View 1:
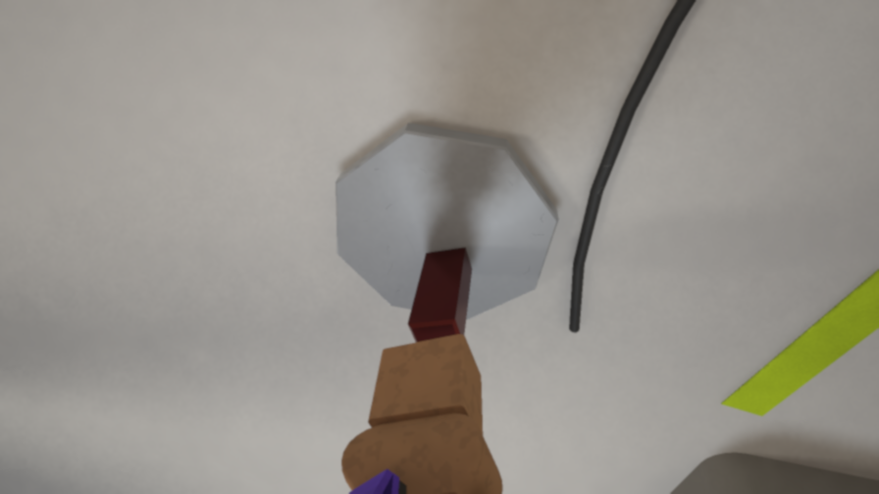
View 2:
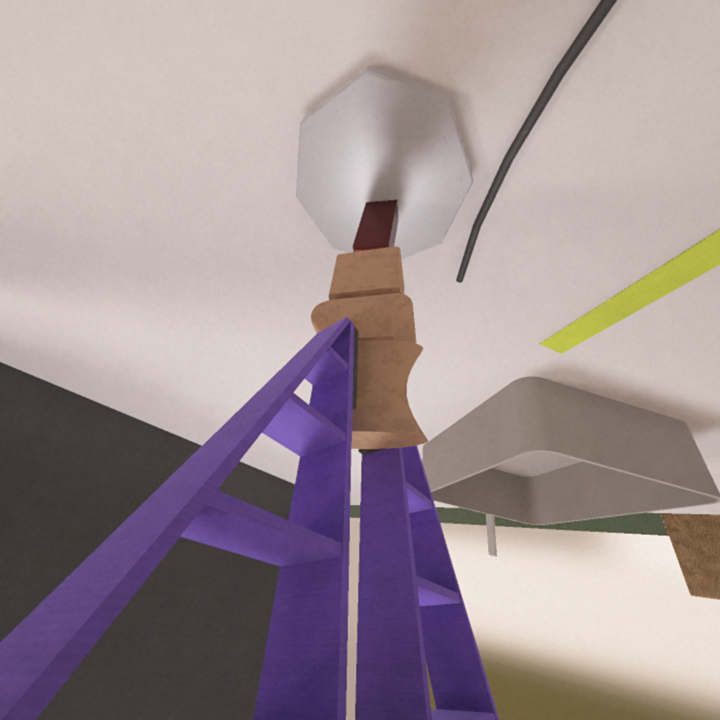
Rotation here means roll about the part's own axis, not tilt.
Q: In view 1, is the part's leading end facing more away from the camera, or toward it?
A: Away
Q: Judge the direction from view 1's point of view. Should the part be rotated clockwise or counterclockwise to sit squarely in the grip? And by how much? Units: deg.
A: 22.9° counterclockwise
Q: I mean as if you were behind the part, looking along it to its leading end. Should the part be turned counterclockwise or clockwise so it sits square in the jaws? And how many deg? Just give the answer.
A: 22.9° counterclockwise
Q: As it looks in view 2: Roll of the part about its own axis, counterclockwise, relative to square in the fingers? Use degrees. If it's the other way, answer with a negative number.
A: -22.9
